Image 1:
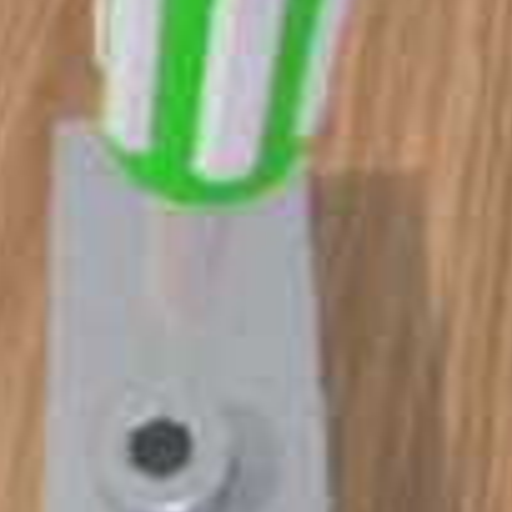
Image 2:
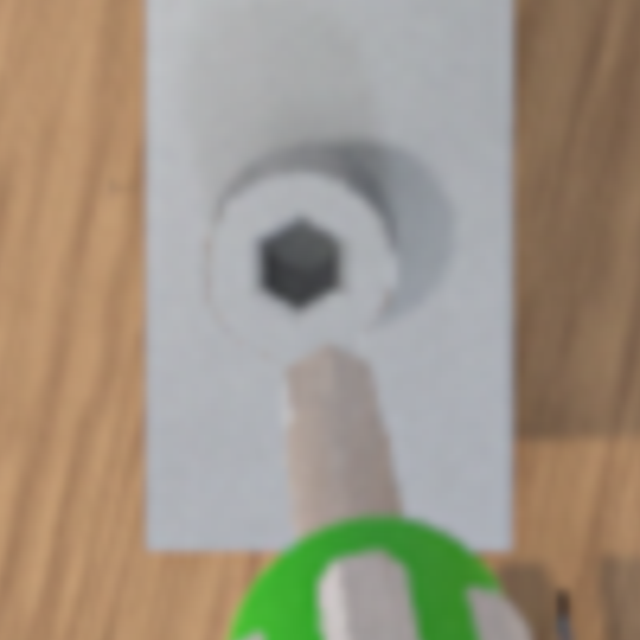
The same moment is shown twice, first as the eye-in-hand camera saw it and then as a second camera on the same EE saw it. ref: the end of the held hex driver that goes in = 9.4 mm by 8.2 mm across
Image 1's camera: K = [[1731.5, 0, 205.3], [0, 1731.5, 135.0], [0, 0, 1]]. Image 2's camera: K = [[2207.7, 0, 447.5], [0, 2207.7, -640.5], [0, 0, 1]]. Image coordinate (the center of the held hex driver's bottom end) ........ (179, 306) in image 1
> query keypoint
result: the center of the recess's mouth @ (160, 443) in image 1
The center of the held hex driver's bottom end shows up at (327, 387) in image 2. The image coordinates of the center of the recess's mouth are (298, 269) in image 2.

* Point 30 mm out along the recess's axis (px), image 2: (277, 397)
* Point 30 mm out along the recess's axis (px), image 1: (142, 340)
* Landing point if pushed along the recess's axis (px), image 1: (195, 424)
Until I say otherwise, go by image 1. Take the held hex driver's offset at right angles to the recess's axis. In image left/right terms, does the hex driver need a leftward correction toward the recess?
Yes
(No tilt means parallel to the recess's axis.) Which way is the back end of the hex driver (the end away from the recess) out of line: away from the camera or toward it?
Toward it
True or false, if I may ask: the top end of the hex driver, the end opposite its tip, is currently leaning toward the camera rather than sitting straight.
True
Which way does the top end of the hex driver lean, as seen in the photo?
Right
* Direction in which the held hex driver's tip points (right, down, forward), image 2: [-0.13, -0.03, 0.99]
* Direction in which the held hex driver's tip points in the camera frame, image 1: [-0.07, 0.56, 0.82]
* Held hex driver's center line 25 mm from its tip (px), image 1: (192, 202)
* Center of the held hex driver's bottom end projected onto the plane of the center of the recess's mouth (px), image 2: (344, 245)
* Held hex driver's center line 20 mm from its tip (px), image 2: (346, 502)
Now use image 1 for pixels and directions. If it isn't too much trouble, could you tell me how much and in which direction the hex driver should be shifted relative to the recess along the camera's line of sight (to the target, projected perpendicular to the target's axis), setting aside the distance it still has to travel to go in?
2.0 mm toward the camera
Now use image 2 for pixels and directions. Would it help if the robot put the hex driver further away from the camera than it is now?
Yes
